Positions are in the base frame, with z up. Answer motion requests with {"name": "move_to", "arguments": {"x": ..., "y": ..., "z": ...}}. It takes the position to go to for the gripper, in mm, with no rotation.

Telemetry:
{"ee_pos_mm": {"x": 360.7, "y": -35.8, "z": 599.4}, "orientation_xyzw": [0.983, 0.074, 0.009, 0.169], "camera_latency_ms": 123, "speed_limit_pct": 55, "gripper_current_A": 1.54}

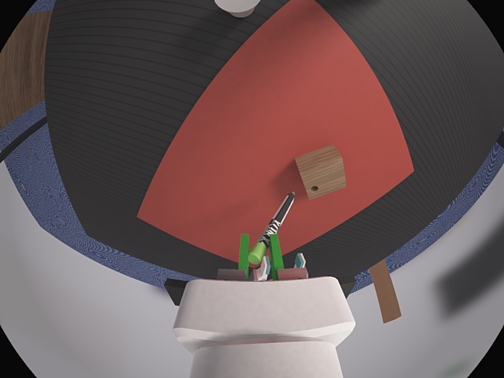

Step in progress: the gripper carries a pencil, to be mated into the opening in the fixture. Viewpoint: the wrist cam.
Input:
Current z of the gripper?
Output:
599.4

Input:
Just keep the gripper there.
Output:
{"name": "move_to", "arguments": {"x": 360.7, "y": -35.8, "z": 599.4}}
